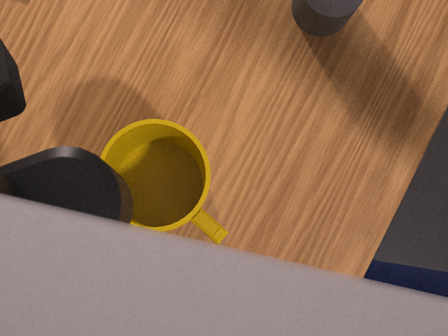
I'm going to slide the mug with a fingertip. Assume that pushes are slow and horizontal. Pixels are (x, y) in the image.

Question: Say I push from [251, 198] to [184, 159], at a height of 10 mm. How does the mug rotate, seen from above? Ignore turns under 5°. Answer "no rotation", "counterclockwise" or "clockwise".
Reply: counterclockwise

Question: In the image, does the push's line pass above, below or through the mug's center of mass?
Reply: Above it

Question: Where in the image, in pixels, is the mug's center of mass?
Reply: [162, 185]

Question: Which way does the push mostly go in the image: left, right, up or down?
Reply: left
